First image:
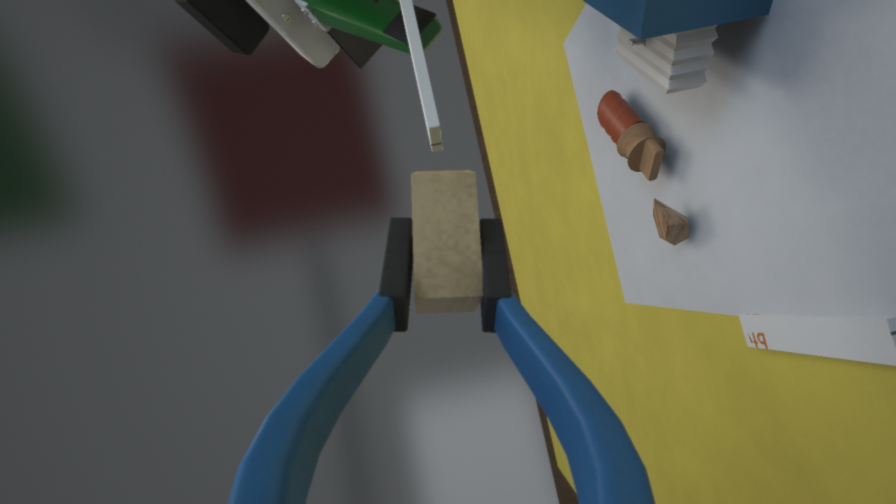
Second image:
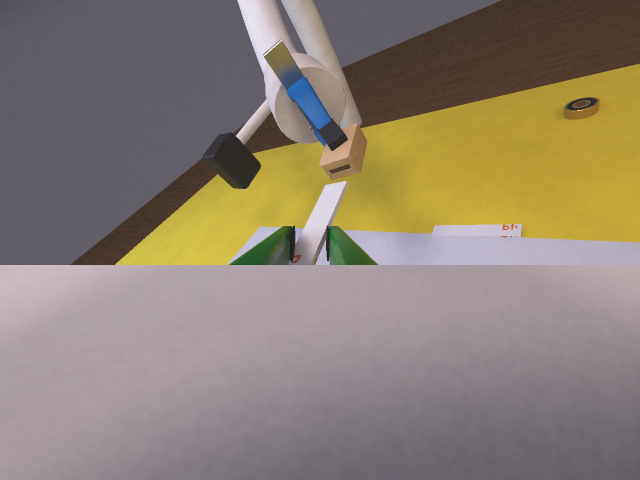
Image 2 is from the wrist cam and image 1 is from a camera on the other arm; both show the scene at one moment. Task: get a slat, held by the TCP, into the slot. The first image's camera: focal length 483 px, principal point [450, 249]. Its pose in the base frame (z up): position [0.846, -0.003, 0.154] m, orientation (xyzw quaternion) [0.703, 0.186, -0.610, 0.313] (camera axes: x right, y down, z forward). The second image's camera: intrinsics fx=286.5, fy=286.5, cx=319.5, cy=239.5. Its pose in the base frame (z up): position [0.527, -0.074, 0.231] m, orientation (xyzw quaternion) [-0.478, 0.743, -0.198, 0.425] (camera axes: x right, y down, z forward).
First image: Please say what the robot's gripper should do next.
Tilt the slat's rear end 9° right, pivoting on its tip. Roll it 5° counterclockwise, as seen from its rear end. Move the slat 1.5 mm right and 2.3 mm towards the camera. Then slide it straight in.
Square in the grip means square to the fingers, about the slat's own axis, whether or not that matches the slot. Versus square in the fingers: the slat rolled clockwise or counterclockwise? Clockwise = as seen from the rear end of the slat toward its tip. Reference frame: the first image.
counterclockwise
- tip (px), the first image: [435, 139]
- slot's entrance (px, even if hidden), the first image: [443, 187]
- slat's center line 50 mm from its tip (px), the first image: [408, 12]
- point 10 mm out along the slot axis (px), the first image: [441, 157]
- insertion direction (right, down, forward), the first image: [0.05, 0.96, -0.28]
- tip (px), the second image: [337, 184]
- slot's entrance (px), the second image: [340, 169]
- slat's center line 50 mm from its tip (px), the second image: [313, 236]
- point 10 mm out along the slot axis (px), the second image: [337, 179]
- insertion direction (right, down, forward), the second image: [0.23, -0.82, 0.53]
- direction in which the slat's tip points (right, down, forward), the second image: [0.32, -0.72, 0.62]
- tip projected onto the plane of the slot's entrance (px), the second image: [341, 167]
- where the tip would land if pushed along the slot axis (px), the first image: [438, 190]
